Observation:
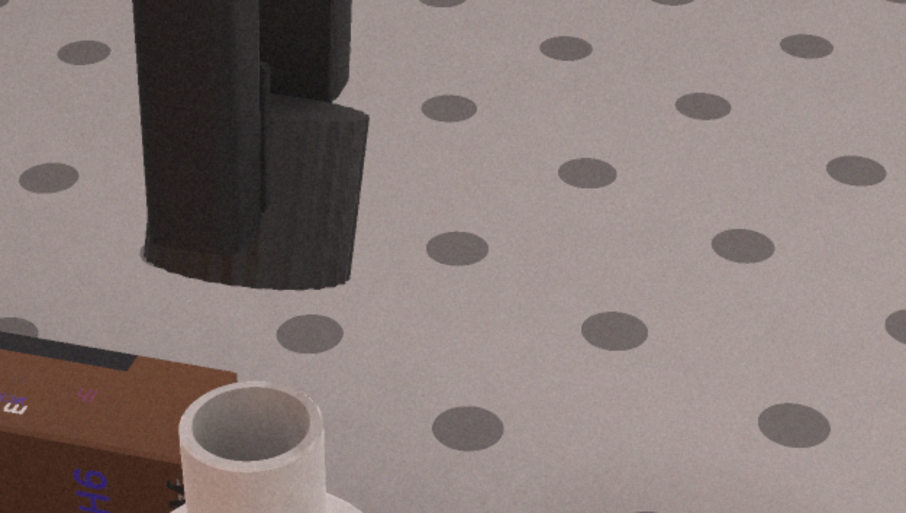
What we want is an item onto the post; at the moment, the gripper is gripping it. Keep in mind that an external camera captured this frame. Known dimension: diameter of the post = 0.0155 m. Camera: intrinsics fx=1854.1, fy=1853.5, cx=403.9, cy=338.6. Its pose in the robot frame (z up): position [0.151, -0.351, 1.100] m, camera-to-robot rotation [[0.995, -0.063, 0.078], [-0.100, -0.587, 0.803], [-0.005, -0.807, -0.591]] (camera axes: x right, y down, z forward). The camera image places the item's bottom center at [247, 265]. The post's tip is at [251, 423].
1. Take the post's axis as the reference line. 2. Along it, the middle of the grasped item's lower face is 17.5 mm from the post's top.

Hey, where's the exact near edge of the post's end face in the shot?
[254, 469]
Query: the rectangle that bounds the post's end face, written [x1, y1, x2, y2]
[178, 379, 323, 469]
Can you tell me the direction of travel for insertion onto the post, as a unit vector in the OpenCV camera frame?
[0.00, 0.81, 0.59]
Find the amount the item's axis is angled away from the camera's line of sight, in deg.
78°
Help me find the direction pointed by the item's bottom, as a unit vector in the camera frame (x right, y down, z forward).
[-0.13, 0.97, 0.23]
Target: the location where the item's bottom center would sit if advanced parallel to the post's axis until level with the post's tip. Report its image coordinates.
[256, 399]
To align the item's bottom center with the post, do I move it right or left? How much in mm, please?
left, 1 mm
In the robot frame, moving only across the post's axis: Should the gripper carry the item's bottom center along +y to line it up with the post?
no
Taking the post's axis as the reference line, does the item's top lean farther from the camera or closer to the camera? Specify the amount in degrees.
farther, 22°
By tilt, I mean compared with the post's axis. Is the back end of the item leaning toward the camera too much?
No
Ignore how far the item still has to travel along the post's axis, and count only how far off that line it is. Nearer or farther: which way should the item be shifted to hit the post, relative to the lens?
Nearer
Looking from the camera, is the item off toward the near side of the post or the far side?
Far side
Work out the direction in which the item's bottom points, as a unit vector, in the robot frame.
[-0.17, -0.37, -0.91]
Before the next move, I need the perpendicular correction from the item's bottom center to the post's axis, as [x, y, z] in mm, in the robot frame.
[-0.7, -4.2, 0.0]
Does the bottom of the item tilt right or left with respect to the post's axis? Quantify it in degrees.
left, 10°
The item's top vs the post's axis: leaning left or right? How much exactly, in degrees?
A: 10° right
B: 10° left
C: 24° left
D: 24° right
A
